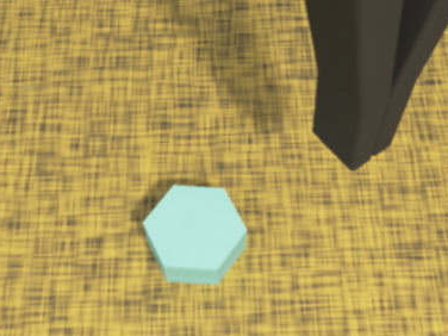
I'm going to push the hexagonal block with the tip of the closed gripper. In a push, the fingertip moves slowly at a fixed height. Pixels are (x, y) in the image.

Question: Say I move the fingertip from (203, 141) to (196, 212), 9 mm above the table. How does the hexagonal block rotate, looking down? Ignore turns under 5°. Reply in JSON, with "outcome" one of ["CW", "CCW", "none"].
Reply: {"outcome": "none"}

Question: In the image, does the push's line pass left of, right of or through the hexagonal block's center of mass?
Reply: Through it

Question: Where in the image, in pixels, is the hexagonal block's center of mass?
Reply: (195, 234)

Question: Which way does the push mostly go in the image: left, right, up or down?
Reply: down
